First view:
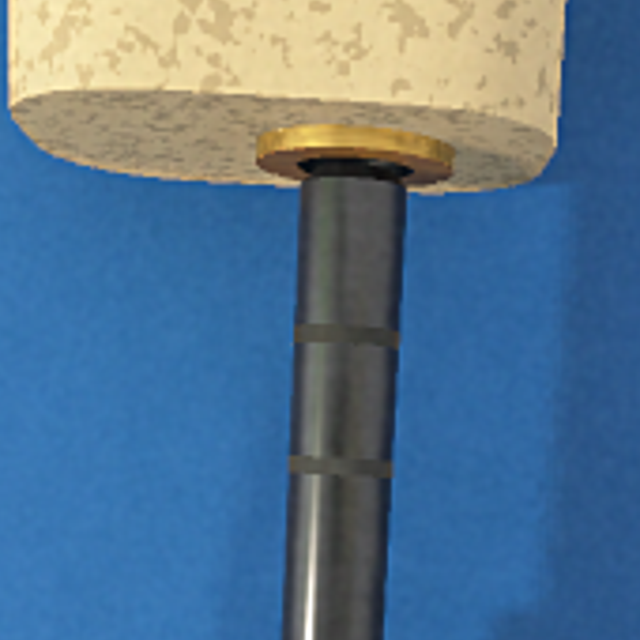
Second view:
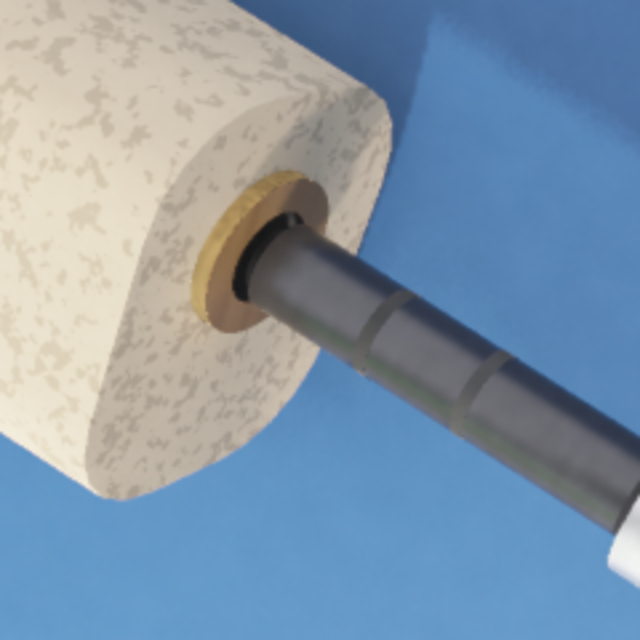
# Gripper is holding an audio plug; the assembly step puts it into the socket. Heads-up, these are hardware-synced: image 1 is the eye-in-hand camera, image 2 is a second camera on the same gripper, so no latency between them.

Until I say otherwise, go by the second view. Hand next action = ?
It's lined up and straight, so guide it straight in.
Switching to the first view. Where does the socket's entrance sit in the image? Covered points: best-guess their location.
(355,168)
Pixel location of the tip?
(354,170)
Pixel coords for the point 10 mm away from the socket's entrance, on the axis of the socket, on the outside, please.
(347,344)
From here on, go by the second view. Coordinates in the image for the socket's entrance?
(268,256)
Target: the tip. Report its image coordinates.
(270,258)
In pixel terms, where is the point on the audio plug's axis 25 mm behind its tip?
(588,461)
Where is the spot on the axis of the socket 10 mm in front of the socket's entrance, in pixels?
(394,336)
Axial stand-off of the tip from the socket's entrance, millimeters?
0 mm
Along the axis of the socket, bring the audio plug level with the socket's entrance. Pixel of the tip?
(268,257)
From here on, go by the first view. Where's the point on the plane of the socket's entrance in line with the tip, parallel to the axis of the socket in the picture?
(354,167)
